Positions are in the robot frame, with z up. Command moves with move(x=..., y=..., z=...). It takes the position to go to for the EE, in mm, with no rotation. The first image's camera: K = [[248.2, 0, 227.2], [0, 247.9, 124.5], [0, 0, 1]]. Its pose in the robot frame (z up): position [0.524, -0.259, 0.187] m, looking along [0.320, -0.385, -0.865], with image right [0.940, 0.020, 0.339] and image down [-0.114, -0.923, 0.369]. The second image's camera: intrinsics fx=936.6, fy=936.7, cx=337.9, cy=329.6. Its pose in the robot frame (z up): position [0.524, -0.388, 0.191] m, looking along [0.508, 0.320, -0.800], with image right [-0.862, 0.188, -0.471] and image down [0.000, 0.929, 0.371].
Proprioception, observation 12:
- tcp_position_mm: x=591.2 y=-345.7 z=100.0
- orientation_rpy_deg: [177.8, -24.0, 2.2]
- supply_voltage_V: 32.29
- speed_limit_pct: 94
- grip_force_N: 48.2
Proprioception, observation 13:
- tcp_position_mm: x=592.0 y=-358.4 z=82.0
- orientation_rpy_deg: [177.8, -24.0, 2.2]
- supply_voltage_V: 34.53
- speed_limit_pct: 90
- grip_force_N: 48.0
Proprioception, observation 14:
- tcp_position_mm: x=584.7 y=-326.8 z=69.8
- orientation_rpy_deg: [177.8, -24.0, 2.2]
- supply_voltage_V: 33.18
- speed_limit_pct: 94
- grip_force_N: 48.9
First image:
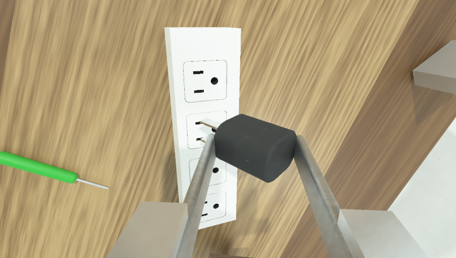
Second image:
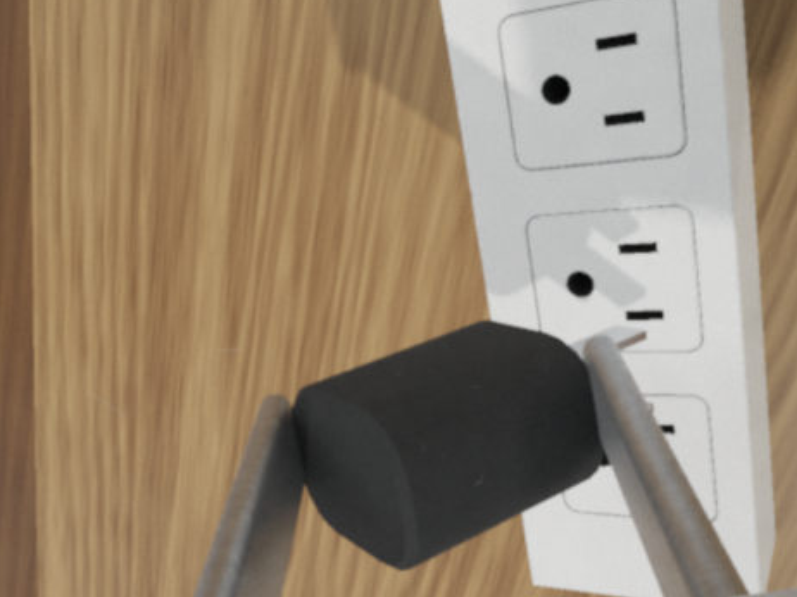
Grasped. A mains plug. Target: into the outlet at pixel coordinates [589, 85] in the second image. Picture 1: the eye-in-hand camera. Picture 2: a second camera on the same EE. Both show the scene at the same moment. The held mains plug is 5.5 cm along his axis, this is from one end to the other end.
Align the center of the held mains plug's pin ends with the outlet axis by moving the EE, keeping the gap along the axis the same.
move(x=588.1, y=-371.6, z=69.8)
